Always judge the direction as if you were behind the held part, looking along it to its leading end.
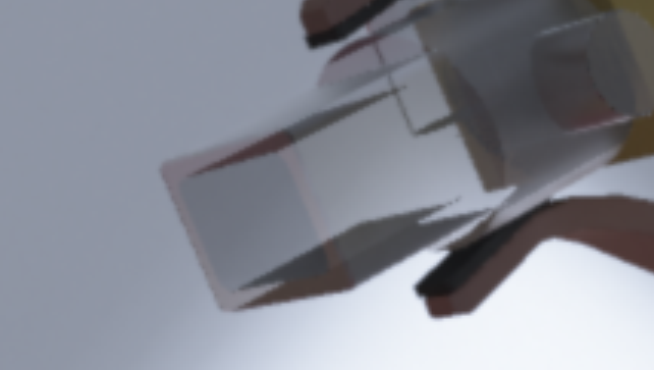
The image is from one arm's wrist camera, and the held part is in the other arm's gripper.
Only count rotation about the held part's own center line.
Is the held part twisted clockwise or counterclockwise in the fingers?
clockwise
